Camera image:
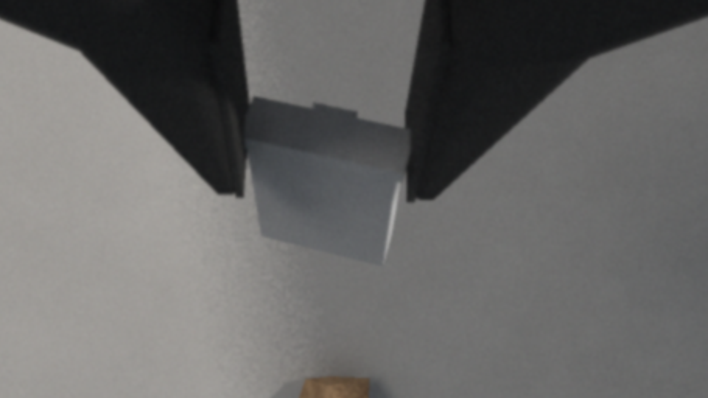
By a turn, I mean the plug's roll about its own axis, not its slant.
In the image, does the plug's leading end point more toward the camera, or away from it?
Away
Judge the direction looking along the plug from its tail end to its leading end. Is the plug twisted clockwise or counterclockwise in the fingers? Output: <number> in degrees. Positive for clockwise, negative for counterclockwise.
14
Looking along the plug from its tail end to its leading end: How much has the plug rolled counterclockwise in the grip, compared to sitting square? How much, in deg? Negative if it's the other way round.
-14
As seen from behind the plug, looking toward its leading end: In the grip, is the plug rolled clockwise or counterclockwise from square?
Clockwise
